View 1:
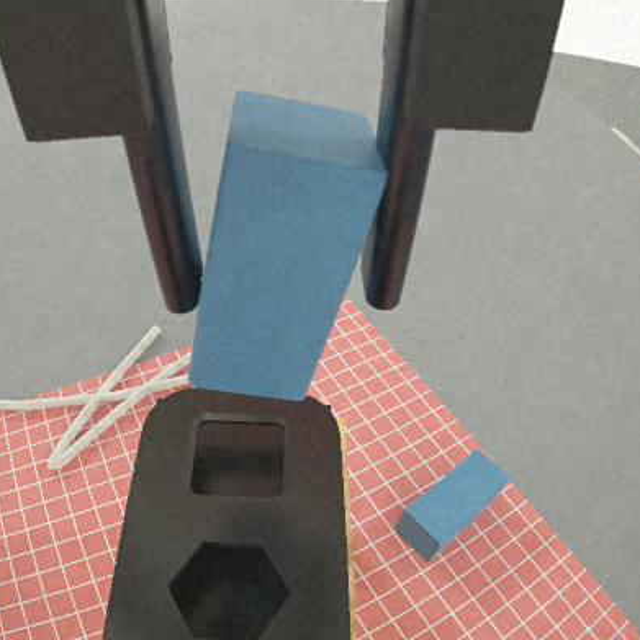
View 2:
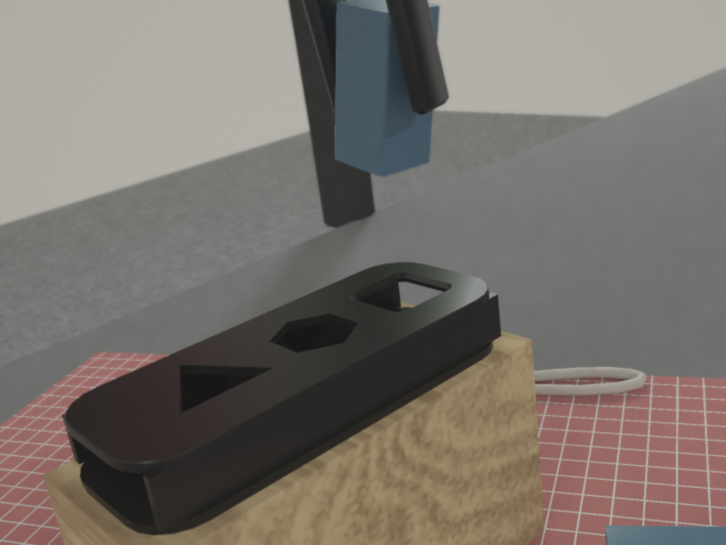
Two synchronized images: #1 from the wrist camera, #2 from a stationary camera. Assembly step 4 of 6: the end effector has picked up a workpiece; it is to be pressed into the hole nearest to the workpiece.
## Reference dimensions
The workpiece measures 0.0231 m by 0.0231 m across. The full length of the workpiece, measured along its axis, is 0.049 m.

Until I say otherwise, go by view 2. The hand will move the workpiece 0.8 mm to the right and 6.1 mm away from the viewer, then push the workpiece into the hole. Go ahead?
No. Tilt the workpiece's rear end 9 deg to the left and 7 deg away from the viewer, pivoting on its leading end. Then make that move, and slide it straight in.
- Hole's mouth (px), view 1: (238, 454)
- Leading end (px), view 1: (248, 351)
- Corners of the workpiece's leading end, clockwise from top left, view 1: (198, 305), (301, 321), (306, 402), (186, 385)
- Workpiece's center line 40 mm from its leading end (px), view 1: (293, 179)
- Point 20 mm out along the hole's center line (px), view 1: (235, 413)
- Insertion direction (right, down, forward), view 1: [-0.01, 0.78, 0.62]
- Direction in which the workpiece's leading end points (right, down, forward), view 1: [-0.20, 0.79, 0.59]
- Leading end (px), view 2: (382, 160)
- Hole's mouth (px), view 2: (400, 291)
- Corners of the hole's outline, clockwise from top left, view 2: (351, 296), (401, 273), (450, 285), (400, 311)
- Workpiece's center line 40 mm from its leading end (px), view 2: (386, 35)
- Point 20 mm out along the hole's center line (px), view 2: (394, 237)
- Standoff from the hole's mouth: 49.0 mm
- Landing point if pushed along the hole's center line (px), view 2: (399, 297)
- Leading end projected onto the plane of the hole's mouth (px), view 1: (252, 469)
